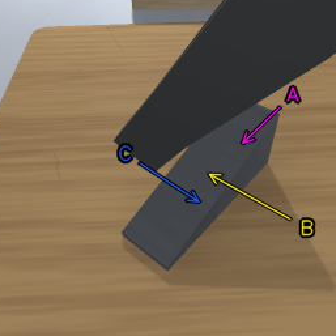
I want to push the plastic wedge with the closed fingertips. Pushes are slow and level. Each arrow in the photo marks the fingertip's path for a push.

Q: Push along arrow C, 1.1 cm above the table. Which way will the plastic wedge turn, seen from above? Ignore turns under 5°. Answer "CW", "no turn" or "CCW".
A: CCW
